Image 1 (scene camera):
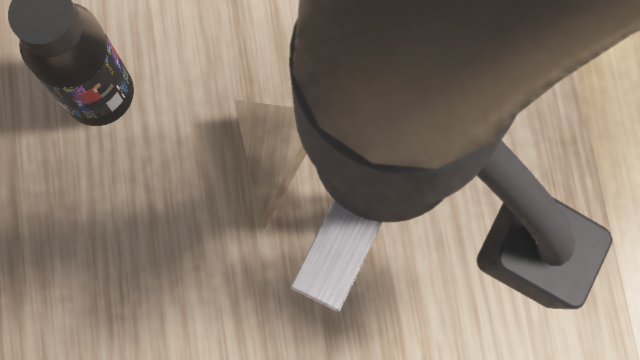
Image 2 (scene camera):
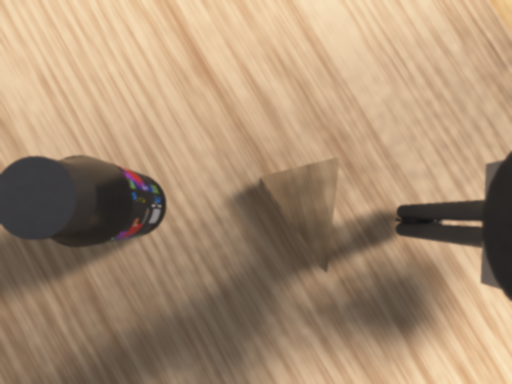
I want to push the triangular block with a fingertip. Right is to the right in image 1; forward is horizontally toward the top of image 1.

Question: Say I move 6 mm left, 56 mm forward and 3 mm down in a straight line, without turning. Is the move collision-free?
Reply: Yes.
